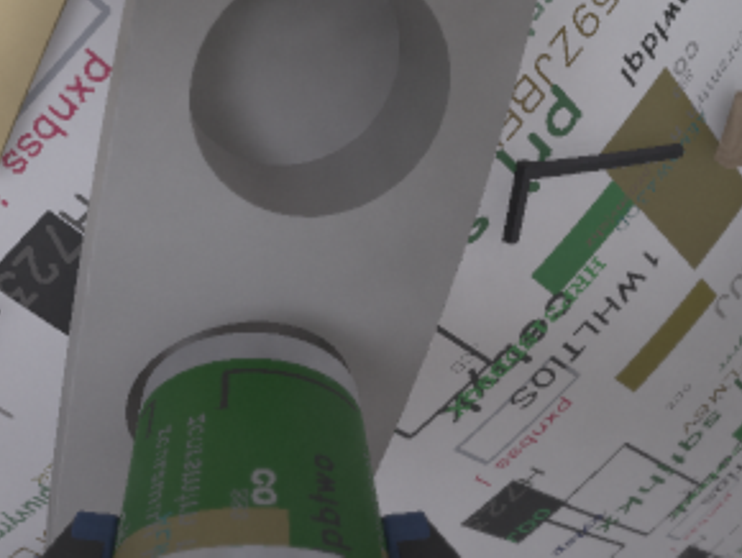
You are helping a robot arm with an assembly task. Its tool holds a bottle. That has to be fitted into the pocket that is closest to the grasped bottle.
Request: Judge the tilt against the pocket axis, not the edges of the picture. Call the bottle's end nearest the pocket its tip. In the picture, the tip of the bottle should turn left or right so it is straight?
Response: left
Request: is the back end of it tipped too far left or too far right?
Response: left
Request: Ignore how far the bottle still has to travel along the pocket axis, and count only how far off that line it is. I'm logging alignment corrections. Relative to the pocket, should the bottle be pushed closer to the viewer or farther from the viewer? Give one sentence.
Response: It should be pushed farther from the viewer.
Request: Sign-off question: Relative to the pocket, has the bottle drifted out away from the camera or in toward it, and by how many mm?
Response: In toward the camera, 6.3 mm
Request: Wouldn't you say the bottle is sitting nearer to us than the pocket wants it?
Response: Yes
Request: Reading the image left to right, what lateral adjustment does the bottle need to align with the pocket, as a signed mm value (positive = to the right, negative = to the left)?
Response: -2.1 mm
